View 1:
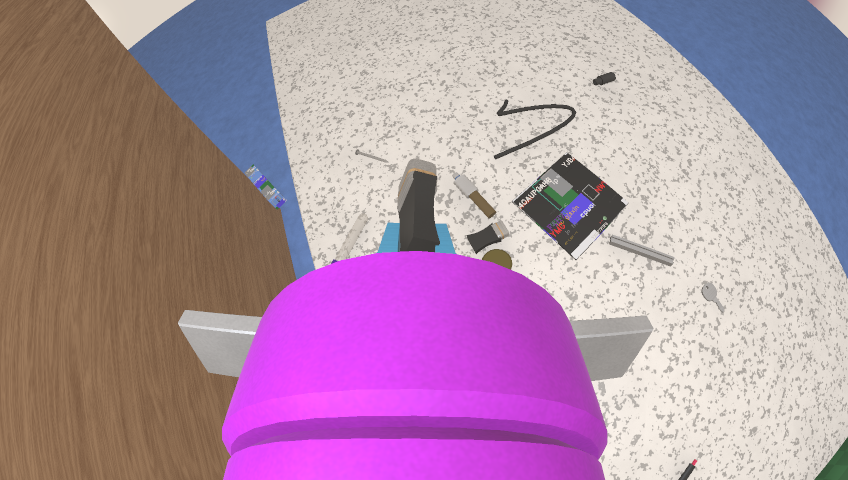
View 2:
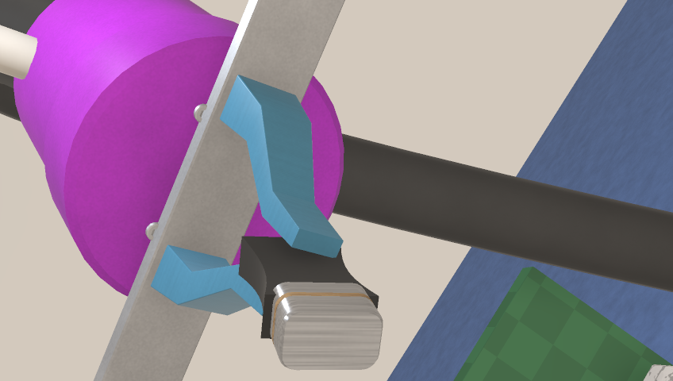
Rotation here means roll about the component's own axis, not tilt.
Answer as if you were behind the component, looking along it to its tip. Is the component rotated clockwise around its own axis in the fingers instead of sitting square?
yes

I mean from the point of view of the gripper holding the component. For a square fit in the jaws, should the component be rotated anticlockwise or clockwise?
anticlockwise

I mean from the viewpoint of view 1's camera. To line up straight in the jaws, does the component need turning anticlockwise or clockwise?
anticlockwise

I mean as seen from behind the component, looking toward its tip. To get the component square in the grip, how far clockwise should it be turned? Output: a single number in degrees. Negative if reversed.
-18
